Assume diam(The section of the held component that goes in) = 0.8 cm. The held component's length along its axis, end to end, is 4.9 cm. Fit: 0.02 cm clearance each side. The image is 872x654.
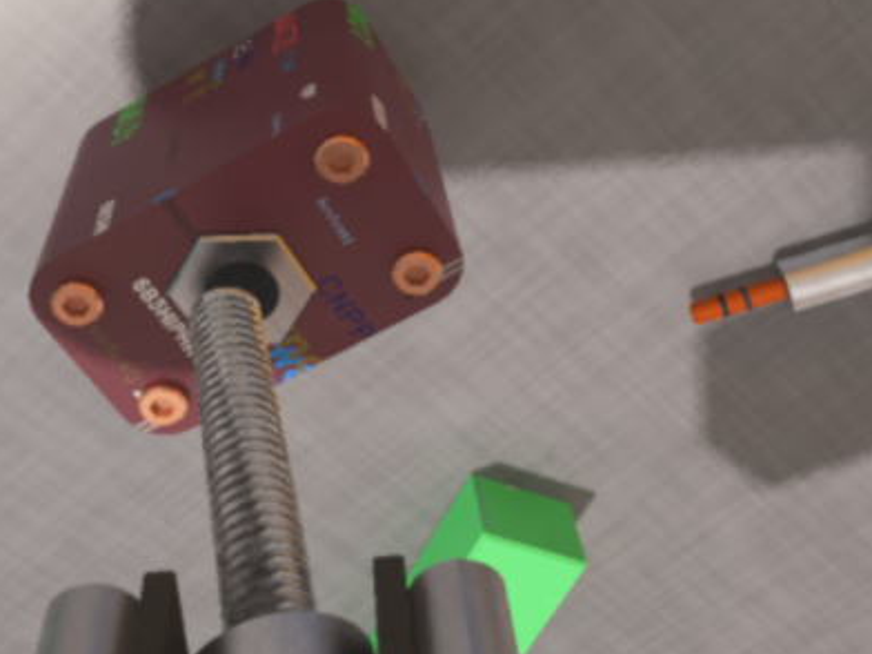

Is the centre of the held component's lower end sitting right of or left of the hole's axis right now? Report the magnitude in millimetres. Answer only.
1.8 mm left
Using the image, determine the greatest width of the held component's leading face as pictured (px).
72
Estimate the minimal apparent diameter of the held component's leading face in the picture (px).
54
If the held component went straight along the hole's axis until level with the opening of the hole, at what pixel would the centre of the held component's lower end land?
[225, 300]
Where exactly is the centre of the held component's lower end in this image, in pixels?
[224, 313]
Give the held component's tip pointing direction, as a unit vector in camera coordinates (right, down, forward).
[-0.21, -0.54, 0.81]
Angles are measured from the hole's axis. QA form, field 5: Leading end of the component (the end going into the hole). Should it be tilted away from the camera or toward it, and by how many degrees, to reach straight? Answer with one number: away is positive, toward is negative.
6°
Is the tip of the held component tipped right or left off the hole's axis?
Left
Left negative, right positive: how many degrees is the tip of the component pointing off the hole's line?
-8°
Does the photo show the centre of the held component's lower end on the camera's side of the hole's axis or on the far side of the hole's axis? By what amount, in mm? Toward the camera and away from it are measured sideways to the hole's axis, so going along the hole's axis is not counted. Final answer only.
0.9 mm to the far side
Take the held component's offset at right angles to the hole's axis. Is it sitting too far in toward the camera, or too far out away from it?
Too far out away from it
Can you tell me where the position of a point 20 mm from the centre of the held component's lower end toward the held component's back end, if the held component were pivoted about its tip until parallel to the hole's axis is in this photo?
[214, 435]
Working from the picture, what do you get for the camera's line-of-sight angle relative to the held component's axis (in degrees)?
41
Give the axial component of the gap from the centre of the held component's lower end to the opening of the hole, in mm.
2.6
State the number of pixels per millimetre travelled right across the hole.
9.1
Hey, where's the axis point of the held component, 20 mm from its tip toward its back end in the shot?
[245, 450]
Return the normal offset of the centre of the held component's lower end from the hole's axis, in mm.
2.0
